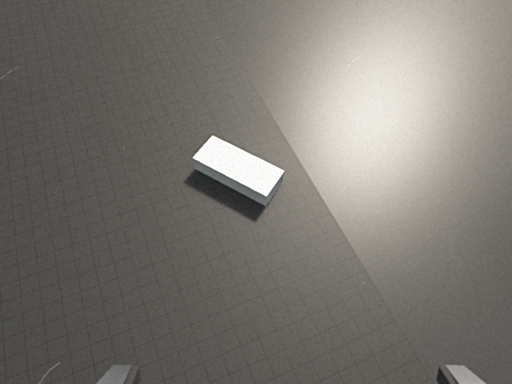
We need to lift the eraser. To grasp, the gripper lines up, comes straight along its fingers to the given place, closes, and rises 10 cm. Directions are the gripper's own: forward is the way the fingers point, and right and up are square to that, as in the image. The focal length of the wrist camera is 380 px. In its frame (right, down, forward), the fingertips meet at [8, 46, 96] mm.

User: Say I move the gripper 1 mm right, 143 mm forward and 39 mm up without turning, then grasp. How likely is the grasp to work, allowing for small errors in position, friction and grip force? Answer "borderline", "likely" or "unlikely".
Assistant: unlikely

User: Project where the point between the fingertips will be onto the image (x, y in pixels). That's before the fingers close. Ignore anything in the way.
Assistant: [270, 133]
